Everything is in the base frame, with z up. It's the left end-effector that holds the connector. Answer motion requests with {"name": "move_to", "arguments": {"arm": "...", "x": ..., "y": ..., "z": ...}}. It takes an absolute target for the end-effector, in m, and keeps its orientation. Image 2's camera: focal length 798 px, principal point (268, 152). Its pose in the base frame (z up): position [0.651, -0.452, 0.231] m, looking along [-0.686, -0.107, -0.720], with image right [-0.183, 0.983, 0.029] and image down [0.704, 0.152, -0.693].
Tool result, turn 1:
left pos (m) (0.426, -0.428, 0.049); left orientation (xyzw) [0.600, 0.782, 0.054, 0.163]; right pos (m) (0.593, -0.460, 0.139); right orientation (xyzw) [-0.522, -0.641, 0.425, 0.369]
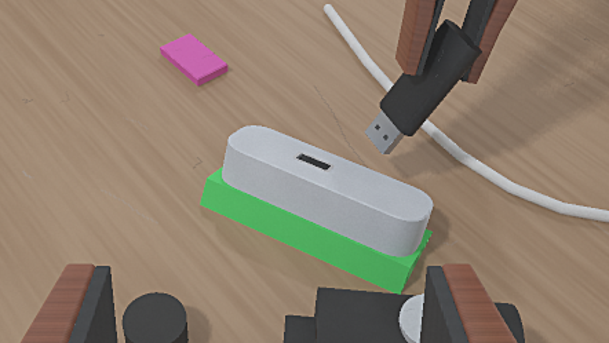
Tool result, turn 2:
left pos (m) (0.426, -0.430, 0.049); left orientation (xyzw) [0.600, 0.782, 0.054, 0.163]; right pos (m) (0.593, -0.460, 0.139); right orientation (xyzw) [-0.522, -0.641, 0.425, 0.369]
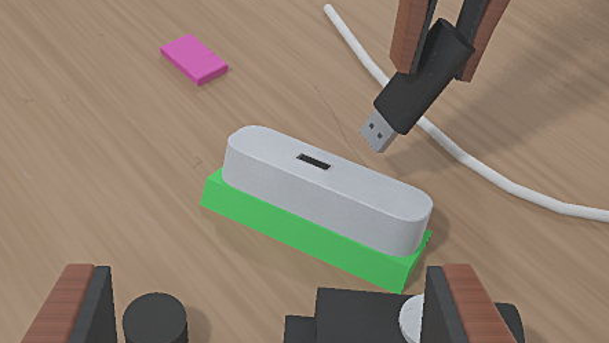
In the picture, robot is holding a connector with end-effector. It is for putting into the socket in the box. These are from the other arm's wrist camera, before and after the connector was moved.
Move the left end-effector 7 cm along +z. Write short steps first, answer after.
Now at (0.426, -0.430, 0.049)
Move by (0.000, 0.000, 0.070)
x: 0.426 + 0.000 = 0.426
y: -0.430 + 0.000 = -0.430
z: 0.049 + 0.070 = 0.119
Answer: {"name": "move_to", "arguments": {"arm": "left", "x": 0.426, "y": -0.430, "z": 0.119}}

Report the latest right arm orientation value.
[-0.522, -0.641, 0.425, 0.369]

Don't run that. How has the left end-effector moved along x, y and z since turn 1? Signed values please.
(0.000, -0.002, 0.000)

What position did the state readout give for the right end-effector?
(0.593, -0.460, 0.139)
